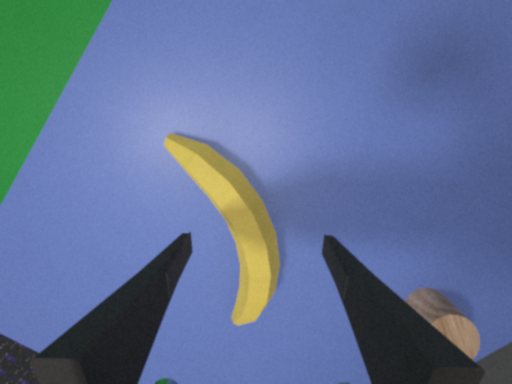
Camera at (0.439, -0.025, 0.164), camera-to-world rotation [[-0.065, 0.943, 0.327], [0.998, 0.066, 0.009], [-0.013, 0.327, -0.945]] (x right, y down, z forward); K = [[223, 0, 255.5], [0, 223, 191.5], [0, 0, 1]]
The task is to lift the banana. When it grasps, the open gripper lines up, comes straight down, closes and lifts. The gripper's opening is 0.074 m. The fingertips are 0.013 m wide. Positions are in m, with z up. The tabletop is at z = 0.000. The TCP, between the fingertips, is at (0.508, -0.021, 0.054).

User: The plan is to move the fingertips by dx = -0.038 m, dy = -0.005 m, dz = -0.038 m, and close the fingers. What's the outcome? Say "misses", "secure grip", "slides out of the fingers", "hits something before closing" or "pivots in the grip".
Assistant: hits something before closing
